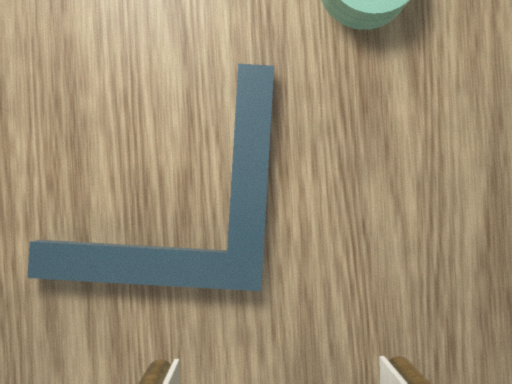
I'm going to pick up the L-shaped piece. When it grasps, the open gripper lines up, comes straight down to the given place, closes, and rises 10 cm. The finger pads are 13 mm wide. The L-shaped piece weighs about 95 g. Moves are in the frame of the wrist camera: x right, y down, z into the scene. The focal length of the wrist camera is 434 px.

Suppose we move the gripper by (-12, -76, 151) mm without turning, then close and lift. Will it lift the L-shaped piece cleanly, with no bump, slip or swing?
Yes.

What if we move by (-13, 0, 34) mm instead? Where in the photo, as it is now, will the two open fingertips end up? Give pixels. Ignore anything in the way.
(162, 343) and (327, 341)

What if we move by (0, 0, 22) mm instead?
(188, 353) and (364, 351)

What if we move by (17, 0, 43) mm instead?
(231, 336) and (389, 334)

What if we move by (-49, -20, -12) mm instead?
(28, 330) and (245, 327)
